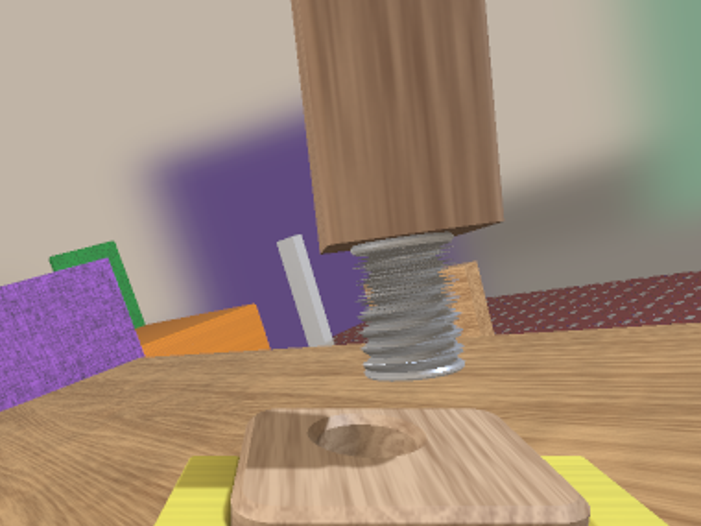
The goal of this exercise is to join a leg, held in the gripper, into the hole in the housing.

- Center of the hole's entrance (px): (366, 433)
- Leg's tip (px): (414, 371)
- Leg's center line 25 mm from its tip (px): (397, 208)
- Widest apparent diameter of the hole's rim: 100 px
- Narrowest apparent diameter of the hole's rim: 37 px
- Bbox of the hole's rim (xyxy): [316, 416, 417, 453]
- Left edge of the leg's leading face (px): (367, 376)
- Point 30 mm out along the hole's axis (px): (373, 260)
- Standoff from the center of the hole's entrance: 13 mm
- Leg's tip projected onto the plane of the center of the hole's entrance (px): (409, 450)
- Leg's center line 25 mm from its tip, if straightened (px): (423, 205)
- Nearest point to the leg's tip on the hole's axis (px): (369, 360)
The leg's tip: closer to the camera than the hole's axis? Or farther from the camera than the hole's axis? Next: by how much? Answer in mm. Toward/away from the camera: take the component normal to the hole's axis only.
6 mm closer
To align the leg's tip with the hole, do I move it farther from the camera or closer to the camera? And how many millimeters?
6 mm farther
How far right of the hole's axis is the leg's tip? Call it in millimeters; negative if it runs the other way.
7
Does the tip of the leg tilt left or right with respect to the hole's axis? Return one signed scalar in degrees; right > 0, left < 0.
9
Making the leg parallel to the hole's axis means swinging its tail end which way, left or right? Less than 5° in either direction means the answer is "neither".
Right
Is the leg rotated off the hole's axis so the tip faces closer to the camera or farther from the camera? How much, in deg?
5° closer
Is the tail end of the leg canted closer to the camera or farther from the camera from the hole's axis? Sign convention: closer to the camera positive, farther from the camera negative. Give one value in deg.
-5
